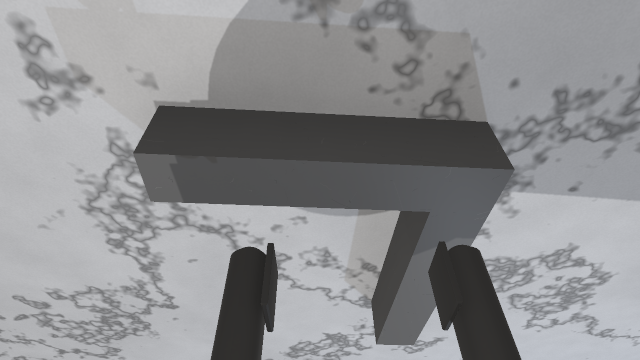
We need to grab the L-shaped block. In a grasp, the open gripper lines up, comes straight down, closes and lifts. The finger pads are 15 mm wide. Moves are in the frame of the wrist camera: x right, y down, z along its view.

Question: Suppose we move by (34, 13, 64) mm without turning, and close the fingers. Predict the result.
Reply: It's held firmly, and lifts cleanly.

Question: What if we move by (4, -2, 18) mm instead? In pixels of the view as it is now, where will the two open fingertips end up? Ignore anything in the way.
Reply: (295, 241) and (428, 240)
